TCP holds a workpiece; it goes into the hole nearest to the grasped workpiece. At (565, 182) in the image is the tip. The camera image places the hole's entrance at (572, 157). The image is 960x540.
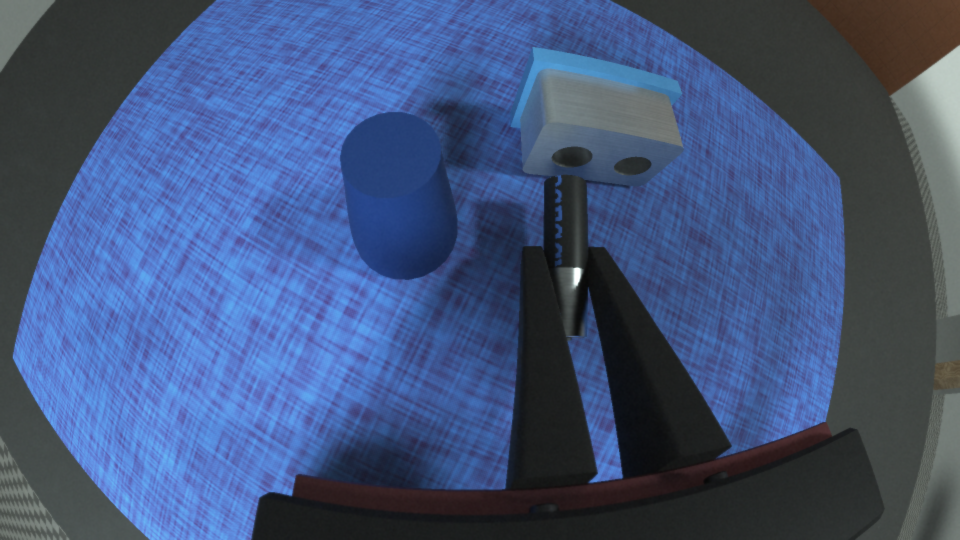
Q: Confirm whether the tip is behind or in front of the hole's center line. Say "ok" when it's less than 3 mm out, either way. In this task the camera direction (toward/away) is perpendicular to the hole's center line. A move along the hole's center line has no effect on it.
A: In front
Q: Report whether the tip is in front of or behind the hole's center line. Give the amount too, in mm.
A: In front, 5.2 mm
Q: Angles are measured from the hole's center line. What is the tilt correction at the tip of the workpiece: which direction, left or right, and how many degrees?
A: Left, 3°
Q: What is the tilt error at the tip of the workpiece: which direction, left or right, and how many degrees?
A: Right, 3°
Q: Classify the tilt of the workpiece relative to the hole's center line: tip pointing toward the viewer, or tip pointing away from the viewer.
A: Toward
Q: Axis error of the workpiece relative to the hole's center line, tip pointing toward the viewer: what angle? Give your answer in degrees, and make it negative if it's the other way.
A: +3
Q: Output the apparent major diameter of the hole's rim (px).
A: 41 px
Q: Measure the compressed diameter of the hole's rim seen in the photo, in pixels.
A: 21 px
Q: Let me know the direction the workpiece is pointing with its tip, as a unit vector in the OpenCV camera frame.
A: [0.05, -0.99, 0.15]
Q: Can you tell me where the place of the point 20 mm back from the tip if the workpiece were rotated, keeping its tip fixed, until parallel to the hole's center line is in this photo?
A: (569, 239)
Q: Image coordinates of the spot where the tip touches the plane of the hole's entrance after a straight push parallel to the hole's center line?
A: (562, 150)
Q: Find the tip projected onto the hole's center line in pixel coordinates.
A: (575, 188)
